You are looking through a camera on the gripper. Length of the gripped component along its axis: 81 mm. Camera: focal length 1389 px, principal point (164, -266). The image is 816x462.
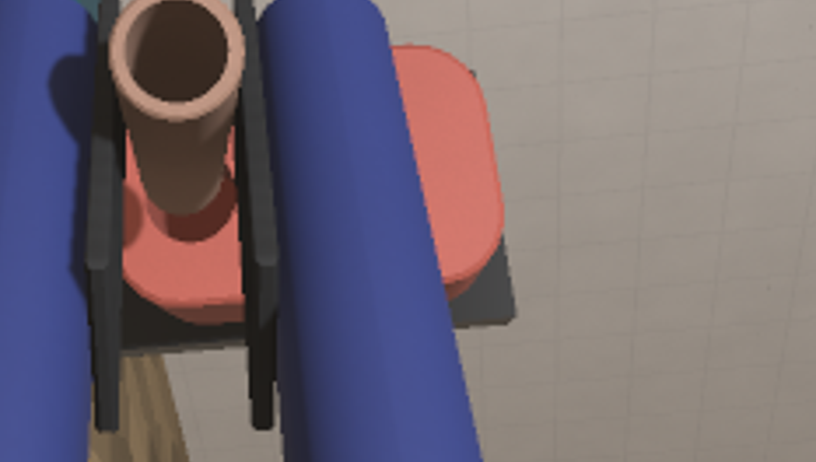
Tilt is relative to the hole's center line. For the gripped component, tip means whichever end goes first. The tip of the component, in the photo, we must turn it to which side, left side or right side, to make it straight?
right
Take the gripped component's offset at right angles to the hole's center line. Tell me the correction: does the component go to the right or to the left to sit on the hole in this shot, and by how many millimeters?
To the left, 1.5 millimeters
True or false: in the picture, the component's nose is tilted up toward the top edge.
True
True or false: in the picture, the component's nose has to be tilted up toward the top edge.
False
